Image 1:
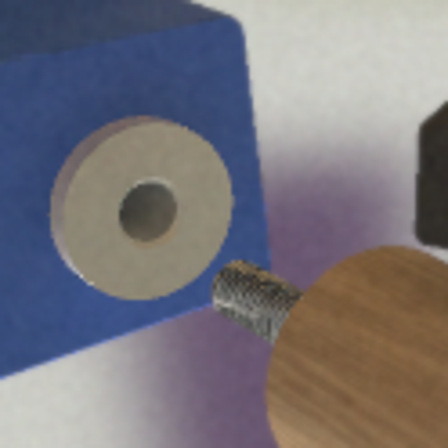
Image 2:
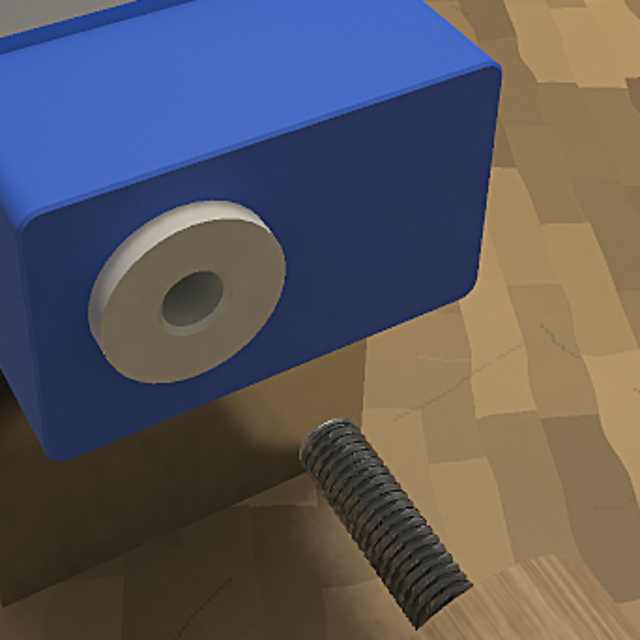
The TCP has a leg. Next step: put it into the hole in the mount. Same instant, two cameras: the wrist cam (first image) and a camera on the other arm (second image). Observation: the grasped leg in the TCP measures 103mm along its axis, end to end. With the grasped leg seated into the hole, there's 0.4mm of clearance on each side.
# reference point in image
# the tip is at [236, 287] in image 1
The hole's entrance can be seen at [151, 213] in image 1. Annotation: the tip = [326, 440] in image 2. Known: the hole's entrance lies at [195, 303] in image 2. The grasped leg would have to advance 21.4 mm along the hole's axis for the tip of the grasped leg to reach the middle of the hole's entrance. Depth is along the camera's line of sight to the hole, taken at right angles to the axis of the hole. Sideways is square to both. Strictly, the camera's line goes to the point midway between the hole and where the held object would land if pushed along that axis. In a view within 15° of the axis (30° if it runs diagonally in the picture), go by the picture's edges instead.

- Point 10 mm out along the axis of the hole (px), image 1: [197, 241]
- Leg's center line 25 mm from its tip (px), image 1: [387, 373]
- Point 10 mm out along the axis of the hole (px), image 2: [243, 369]
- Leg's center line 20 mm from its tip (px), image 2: [455, 623]
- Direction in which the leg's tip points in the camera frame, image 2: [-0.49, -0.55, 0.68]
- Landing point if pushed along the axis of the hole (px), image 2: [216, 292]
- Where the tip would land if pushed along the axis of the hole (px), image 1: [132, 222]
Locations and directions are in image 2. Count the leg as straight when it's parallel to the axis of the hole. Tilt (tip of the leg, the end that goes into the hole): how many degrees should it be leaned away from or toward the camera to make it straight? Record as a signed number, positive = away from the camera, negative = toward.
2°
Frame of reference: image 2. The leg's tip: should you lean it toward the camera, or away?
away
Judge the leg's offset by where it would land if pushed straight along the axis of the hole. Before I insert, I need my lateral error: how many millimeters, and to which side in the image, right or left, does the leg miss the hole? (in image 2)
2.3 mm, right
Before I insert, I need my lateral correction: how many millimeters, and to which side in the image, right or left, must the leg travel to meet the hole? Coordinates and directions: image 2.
2.3 mm, left
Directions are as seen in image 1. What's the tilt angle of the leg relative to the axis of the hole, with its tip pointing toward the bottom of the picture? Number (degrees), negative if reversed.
2
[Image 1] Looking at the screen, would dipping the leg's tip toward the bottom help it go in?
No
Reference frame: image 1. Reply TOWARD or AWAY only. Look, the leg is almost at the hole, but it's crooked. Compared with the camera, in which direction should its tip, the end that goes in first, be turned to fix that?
TOWARD
